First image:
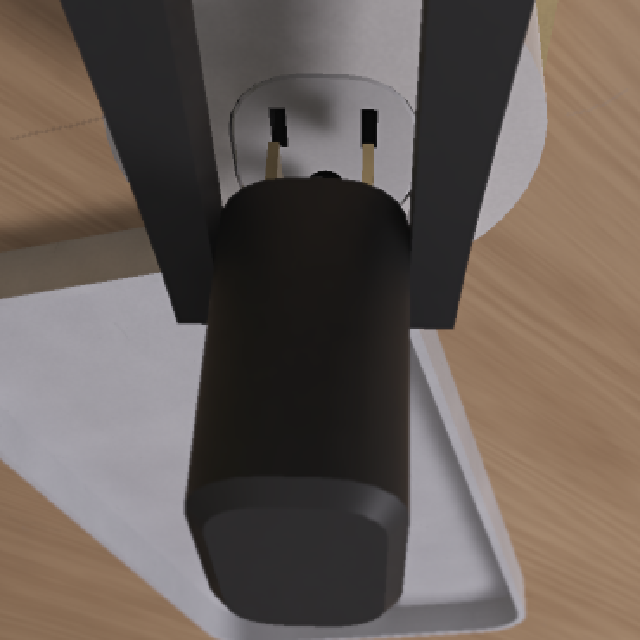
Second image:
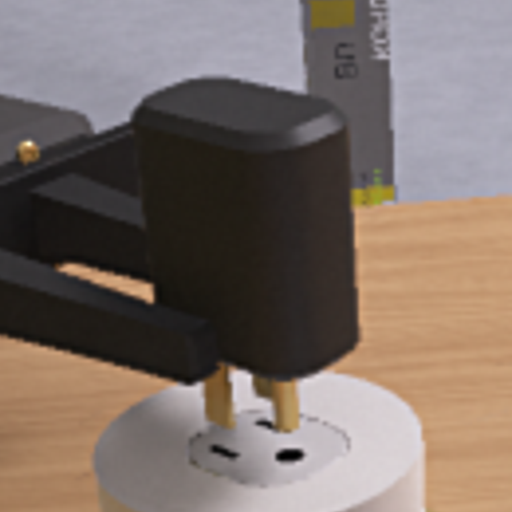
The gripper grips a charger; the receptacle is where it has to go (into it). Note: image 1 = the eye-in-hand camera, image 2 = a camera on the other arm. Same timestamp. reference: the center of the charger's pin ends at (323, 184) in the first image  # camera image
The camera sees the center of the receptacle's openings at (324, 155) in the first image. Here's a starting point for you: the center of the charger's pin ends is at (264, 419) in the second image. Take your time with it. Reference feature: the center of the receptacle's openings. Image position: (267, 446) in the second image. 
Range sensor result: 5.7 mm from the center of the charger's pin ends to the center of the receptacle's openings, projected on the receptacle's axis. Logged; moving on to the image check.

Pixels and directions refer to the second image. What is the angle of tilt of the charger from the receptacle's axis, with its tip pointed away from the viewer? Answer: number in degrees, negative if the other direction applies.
0
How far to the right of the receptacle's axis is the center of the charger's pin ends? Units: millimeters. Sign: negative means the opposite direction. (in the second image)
0.0
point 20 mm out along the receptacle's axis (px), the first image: (318, 263)
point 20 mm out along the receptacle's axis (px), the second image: (258, 349)
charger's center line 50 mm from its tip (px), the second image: (241, 156)
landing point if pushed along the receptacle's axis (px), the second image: (267, 446)
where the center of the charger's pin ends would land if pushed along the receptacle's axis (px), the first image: (324, 155)
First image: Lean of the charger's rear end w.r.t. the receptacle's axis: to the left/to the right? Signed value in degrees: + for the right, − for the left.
0
